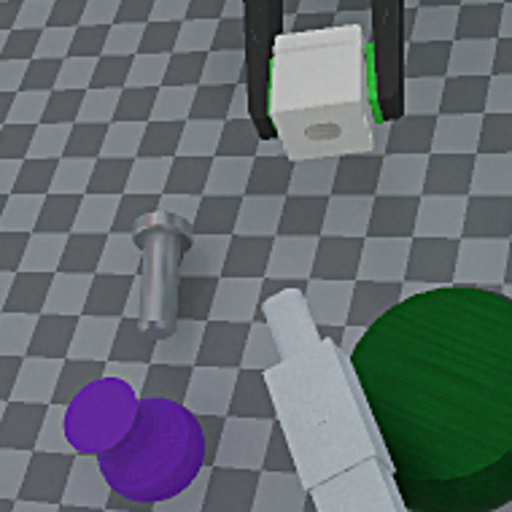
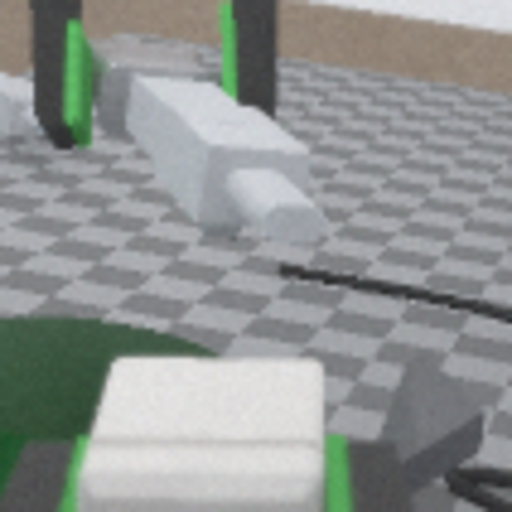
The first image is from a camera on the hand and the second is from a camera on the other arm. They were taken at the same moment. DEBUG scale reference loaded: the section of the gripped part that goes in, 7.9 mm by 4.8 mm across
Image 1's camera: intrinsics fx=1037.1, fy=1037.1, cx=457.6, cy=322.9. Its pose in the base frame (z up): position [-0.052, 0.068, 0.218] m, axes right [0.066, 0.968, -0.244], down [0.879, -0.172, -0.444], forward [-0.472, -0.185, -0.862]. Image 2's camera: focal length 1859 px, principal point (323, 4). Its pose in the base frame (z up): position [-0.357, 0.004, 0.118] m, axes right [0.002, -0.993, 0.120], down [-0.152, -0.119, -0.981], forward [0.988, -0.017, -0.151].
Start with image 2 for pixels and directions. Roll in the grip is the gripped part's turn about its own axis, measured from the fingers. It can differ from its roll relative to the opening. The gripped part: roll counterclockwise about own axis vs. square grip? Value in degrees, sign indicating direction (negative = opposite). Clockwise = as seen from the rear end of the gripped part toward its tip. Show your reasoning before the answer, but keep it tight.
Across its tip, its midline runs from (291, 244) to (297, 204)
Square in the fingers, that would run from (297, 243) to (291, 205)
So it's rolled about 18° counterclockwise
So: 18

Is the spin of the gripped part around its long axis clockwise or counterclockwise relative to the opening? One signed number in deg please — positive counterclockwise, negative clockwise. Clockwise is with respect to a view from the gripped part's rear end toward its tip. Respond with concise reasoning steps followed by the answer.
Across its tip, its midline runs from (291, 244) to (297, 204)
Matched to the opening, that would run from (294, 244) to (294, 204)
So it's rolled about 10° counterclockwise
So: 10

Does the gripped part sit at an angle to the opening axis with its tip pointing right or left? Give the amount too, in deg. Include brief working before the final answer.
Tip at (294, 224)
50 mm back along its center line: (184, 120)
If it were straight, that would be at (303, 106)
The difference has a component of 115.9 px left
At about 7.11 px/mm, that's 115.9 / 7.11 = 16.3 mm
Its rear end leans asin(16.3 / 50) = 19° that way, so its tip points right
So: 19° right

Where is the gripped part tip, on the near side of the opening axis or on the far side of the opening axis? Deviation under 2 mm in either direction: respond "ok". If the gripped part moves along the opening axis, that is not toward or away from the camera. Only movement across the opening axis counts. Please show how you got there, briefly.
Image 2: tip at (294, 224), opening at (218, 439)
Image 1: tip at (281, 299), opening at (323, 132)
Let g be the gap along the axis, d the offset away from image 2's camera, and s the offset to the right in image 2
s ≈ 5.3 mm
In image 2 it looks 25.0 mm out along the axis: 0.44 g - 0.9 d + 0.03 s = 25.0
In image 1 it looks 31.1 mm out along the axis: 0.74 g + 0.63 d + 0.24 s = 31.1
Solving: g = 45.1 mm, d = -5.6 mm
So: Near side

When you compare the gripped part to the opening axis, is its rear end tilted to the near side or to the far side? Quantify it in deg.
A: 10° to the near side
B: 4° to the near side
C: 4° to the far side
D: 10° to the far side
C

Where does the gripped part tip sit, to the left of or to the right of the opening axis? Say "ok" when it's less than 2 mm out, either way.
Right

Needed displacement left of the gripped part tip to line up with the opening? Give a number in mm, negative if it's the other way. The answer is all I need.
5.3
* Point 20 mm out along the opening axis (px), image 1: (321, 205)
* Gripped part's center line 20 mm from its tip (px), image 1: (314, 385)
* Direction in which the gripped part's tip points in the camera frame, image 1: [-0.38, -0.78, 0.51]
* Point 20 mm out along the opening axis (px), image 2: (231, 351)
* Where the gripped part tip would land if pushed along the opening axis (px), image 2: (281, 390)
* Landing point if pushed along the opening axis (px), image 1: (290, 119)
